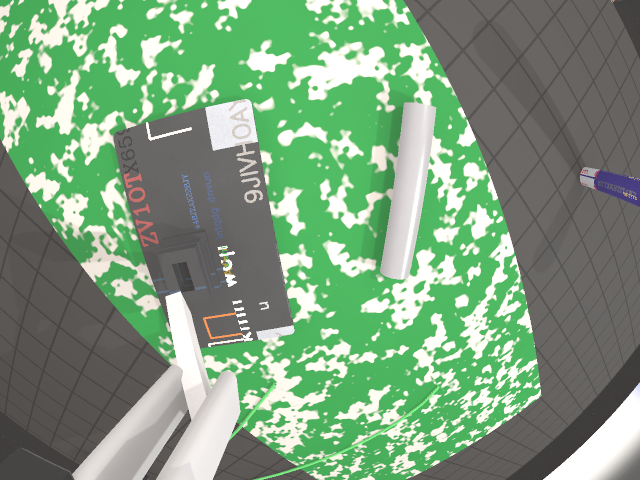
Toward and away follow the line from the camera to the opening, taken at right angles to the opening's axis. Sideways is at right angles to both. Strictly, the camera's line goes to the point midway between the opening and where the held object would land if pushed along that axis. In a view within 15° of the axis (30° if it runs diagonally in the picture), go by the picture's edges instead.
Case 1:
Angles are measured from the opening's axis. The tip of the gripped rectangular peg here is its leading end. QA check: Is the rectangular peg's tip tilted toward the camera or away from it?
The tip is tilted 4° toward the camera.
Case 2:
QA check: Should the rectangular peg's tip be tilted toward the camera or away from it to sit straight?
The tip should be tilted 4° away from the camera.
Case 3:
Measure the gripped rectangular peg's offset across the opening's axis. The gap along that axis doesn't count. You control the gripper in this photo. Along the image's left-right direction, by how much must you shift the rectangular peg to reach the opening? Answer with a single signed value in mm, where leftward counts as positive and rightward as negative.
+3.3 mm
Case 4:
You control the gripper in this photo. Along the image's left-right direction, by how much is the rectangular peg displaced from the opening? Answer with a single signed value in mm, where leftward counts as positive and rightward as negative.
-3.3 mm
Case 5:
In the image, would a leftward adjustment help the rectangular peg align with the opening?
Yes
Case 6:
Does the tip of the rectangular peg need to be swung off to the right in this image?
Yes.
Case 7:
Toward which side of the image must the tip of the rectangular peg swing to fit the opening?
Right
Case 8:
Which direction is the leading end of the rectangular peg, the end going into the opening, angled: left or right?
left
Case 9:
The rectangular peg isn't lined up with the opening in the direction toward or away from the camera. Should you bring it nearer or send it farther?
Nearer
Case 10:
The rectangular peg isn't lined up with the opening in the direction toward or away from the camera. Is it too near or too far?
Too far
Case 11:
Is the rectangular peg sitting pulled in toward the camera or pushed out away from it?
Pushed out away from the camera, 4.2 mm.
